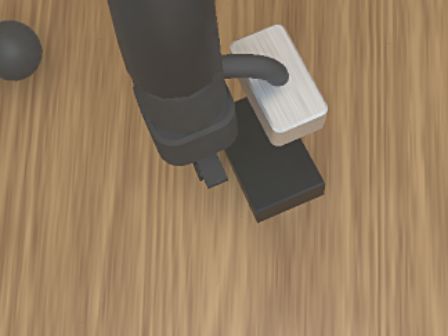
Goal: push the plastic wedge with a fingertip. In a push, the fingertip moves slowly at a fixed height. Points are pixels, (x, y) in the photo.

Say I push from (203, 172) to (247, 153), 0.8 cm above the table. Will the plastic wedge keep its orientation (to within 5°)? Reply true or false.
false
